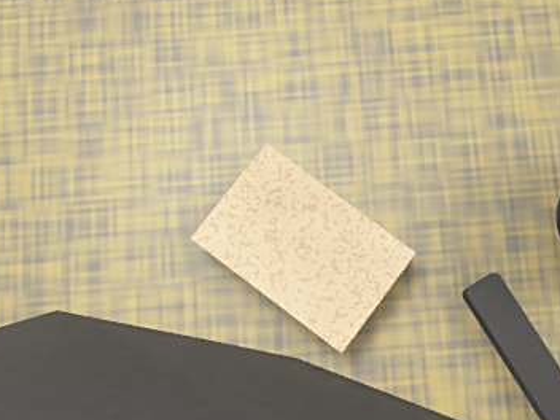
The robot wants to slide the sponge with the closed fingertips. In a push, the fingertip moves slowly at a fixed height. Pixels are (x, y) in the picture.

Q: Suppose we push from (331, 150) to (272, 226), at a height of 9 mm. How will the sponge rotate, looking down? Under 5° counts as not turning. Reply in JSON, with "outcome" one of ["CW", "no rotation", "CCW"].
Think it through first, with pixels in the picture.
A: In the picture, it goes mostly down.
The center of mass is at (305, 249).
The push's line passes left of the center of mass.
Pushing down, left of the center of mass, turns it counterclockwise.
Answer: {"outcome": "CCW"}
